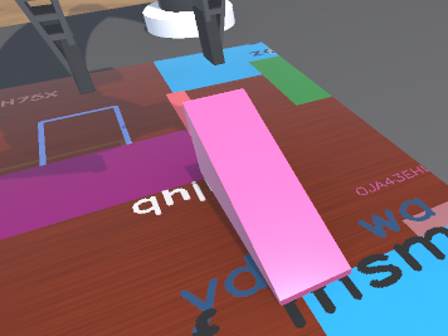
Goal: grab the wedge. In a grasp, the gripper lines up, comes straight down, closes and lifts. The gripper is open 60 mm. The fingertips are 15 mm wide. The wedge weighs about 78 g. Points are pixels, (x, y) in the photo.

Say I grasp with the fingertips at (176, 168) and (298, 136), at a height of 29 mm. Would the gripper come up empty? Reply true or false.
false
